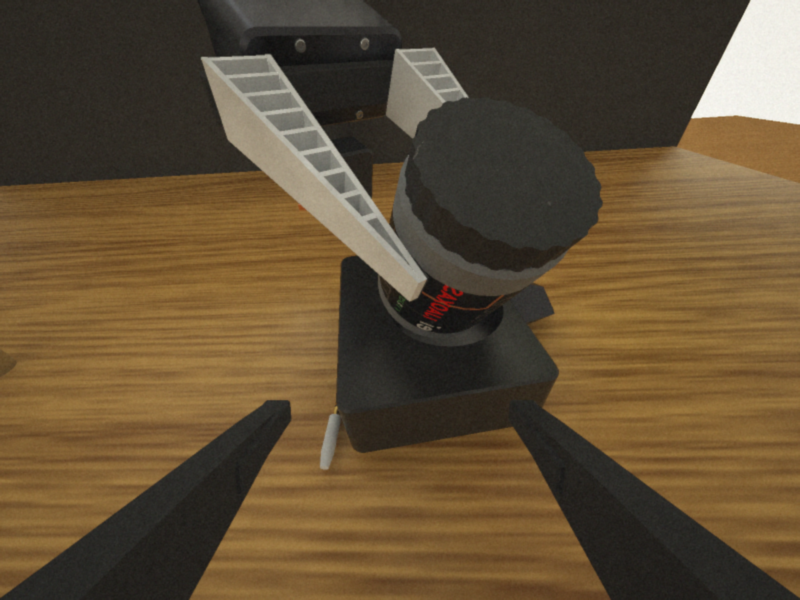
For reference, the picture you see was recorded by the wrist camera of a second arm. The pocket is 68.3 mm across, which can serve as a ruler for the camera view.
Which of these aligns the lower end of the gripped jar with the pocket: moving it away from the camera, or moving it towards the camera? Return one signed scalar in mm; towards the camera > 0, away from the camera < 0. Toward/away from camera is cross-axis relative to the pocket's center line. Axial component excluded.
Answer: -3
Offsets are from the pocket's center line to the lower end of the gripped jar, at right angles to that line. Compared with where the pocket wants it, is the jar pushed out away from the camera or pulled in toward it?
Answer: Pulled in
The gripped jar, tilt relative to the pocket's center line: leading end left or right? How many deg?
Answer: left, 16°
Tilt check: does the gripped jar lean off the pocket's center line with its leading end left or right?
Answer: left
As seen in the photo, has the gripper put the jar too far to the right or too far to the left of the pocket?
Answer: It has put it too far to the left.
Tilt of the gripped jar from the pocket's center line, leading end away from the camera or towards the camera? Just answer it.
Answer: away
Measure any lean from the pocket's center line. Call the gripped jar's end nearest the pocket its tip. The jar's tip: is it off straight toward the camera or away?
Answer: Away, by 26°.
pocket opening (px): [444, 303]
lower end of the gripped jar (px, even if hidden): [433, 284]
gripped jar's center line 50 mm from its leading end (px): [467, 231]
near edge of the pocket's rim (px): [444, 346]
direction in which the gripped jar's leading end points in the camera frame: [-0.17, 0.38, 0.91]
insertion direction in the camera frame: [0.06, 0.77, 0.63]
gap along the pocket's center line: 16 mm
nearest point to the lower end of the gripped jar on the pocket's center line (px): [446, 281]
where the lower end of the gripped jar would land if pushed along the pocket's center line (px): [432, 306]
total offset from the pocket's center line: 8 mm
